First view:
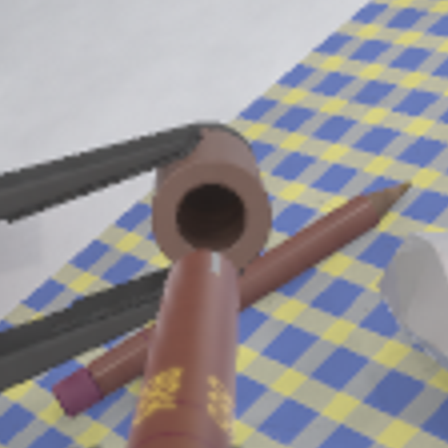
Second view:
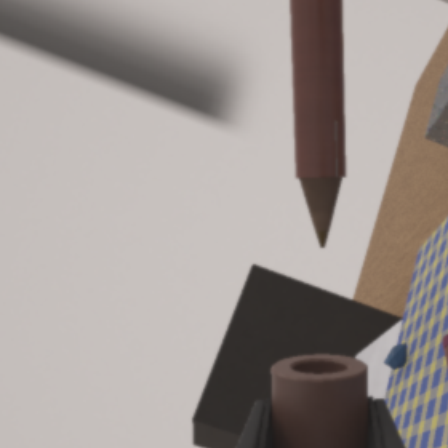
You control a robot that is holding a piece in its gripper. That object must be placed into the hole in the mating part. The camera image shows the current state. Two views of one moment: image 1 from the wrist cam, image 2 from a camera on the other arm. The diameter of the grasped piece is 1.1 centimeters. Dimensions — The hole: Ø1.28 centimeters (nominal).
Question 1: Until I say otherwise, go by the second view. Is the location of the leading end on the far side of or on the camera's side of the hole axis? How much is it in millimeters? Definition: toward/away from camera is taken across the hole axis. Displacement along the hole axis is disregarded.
1.8 mm to the camera's side
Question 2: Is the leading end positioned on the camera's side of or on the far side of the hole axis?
Camera's side
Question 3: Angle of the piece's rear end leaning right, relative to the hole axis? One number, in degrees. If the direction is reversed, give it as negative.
-1
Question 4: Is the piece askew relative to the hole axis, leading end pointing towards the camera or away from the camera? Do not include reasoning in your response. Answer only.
Away
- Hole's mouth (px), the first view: [211, 219]
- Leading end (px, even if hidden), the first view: [206, 262]
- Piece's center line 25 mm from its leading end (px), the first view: [200, 304]
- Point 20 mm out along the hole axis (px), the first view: [214, 244]
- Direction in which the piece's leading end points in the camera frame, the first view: [0.00, -0.13, 0.99]
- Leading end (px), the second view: [322, 247]
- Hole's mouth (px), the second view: [320, 365]
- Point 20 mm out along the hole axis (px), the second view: [319, 278]
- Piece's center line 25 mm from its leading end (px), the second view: [319, 130]
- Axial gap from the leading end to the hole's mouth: 26.9 mm
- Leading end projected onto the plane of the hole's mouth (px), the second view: [323, 367]
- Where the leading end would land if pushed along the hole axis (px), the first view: [203, 226]
